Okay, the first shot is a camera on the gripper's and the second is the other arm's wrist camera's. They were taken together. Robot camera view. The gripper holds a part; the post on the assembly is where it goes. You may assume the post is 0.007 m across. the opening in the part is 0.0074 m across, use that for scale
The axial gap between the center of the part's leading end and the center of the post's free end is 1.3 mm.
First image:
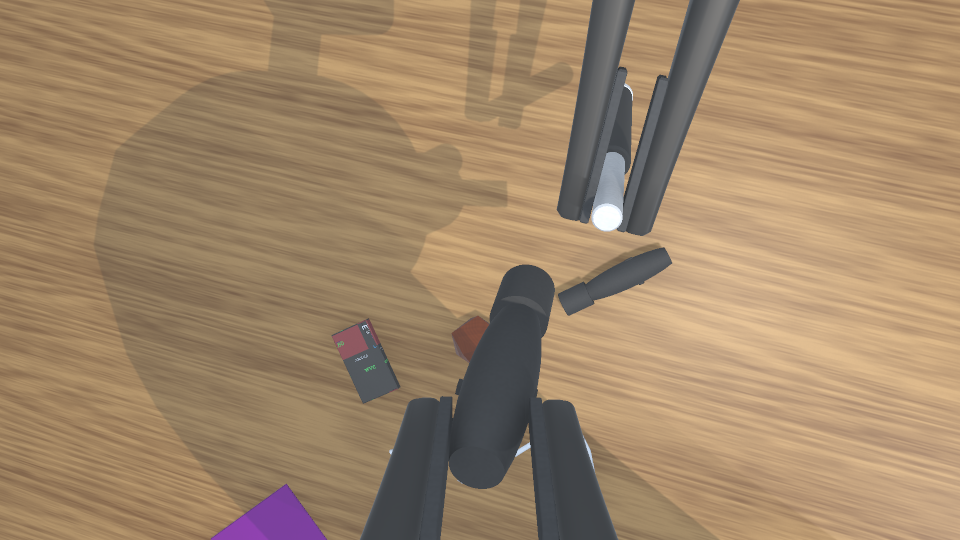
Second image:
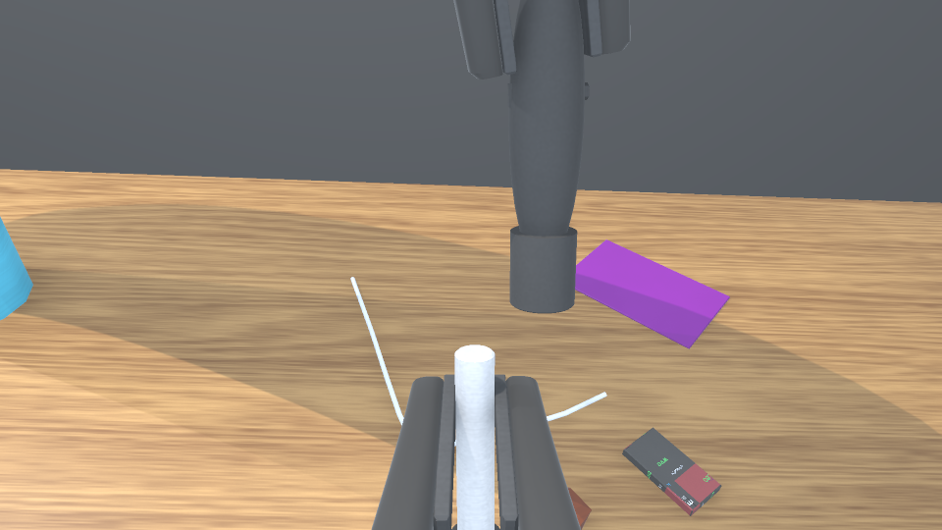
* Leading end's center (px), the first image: (527, 287)
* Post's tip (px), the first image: (606, 218)
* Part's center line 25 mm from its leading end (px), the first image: (511, 345)
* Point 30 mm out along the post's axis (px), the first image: (600, 283)
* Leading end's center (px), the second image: (541, 302)
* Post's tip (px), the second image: (474, 351)
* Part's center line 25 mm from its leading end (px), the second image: (544, 182)
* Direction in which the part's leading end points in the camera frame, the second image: [0.01, 0.96, 0.28]
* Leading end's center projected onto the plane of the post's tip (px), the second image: (541, 308)
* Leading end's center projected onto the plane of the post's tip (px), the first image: (528, 285)
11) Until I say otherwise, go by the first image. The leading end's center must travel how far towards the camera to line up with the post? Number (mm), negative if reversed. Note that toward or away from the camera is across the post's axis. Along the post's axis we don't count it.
21.7
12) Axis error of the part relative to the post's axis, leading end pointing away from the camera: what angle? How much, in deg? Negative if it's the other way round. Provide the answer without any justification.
1
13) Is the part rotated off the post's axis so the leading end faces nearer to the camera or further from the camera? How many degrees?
1° further
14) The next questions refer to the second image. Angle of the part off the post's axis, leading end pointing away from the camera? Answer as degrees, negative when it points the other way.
1
